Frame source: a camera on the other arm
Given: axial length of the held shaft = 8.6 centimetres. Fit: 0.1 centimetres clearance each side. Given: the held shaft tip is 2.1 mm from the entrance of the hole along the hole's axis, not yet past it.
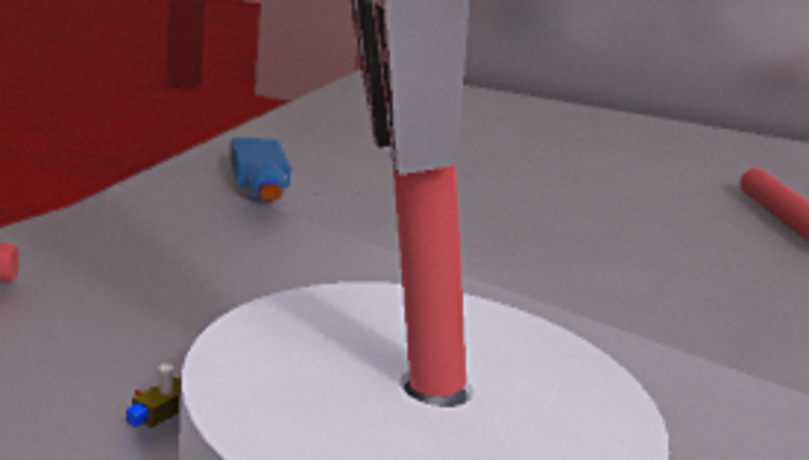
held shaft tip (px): (438, 383)
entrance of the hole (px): (436, 386)
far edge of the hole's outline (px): (439, 371)
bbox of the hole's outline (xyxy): [405, 370, 468, 403]
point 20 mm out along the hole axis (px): (447, 321)
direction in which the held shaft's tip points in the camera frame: [0.13, 0.90, 0.41]
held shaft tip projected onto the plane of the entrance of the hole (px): (437, 390)
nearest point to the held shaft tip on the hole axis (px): (437, 380)
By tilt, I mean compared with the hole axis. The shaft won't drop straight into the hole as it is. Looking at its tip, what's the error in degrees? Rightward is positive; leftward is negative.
+11°
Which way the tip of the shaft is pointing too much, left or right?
It points too much to the right.
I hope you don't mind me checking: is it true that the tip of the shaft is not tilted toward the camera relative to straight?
Yes
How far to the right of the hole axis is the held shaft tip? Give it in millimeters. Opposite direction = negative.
0.4
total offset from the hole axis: 1.8 mm
